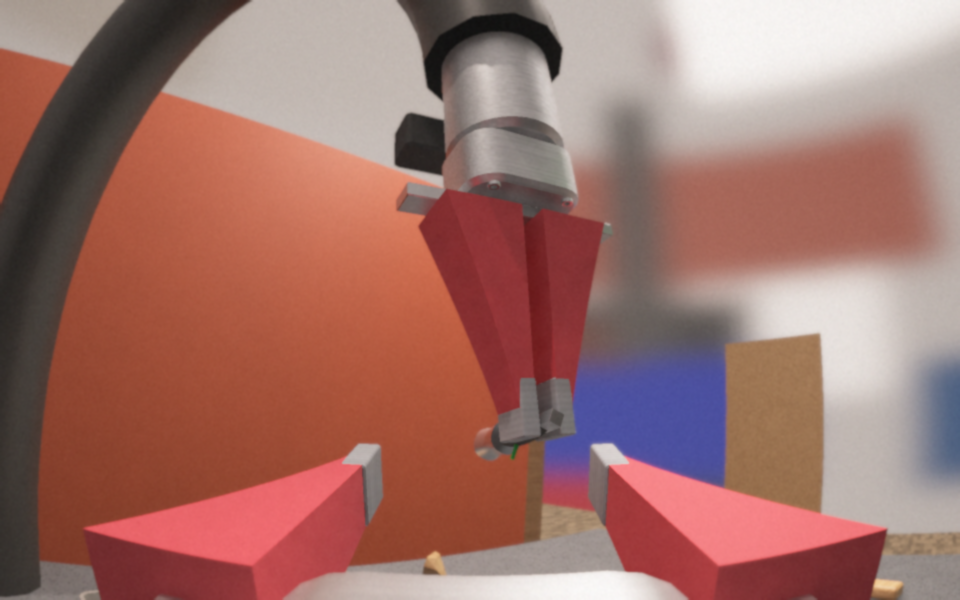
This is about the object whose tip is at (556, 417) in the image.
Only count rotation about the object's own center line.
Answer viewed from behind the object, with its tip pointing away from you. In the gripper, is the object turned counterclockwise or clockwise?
Counterclockwise
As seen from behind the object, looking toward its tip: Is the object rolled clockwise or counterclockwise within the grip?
Counterclockwise
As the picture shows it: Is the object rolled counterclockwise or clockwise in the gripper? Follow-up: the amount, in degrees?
Clockwise, 28 degrees
